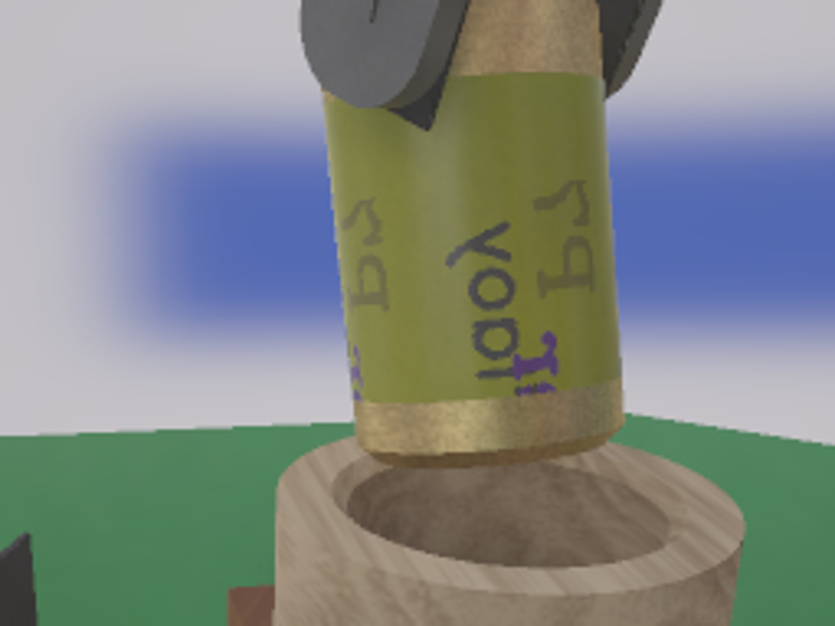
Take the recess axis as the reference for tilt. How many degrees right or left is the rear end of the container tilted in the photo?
9° left.

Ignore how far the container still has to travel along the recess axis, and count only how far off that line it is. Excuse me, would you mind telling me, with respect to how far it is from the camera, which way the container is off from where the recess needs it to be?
Too near the camera

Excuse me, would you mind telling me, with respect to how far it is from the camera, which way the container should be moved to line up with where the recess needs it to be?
Farther from the camera

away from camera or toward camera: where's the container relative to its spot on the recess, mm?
toward camera, 1.8 mm

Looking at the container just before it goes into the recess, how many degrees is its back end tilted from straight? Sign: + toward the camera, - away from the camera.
-10°

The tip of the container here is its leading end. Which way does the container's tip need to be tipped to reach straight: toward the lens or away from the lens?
Away from the lens, by 10°.

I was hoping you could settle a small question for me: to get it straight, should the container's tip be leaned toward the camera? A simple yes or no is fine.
No

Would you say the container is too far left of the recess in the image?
Yes
